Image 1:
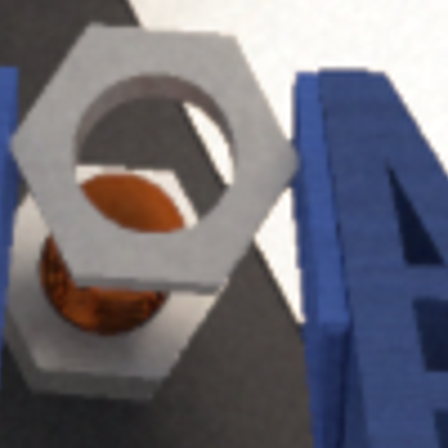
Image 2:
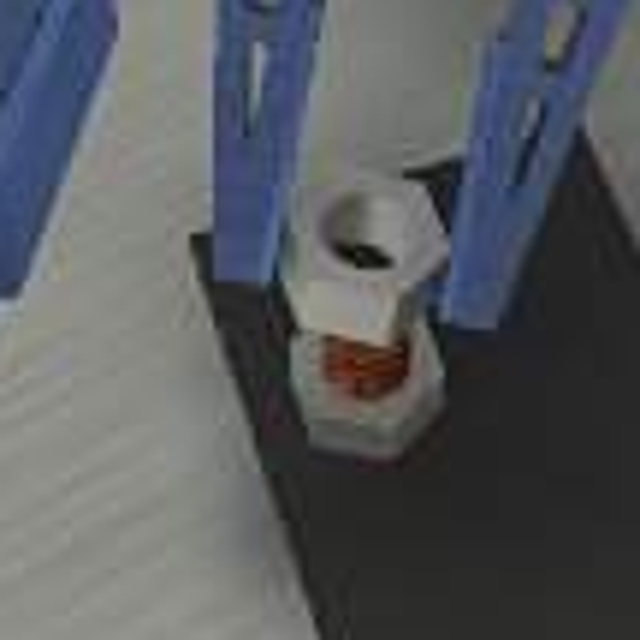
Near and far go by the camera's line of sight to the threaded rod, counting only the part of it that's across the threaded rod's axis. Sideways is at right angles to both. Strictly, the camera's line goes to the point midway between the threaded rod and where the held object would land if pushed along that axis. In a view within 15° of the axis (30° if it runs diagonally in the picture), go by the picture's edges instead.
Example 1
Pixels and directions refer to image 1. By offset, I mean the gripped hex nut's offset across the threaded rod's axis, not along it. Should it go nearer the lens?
Yes
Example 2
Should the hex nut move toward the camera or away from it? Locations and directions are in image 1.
toward
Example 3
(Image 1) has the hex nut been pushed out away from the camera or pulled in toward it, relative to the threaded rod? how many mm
pushed out away from the camera, 2 mm
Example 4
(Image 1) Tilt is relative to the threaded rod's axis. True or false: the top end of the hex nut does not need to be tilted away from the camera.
False
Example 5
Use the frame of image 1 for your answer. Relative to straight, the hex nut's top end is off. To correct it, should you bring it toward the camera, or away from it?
away
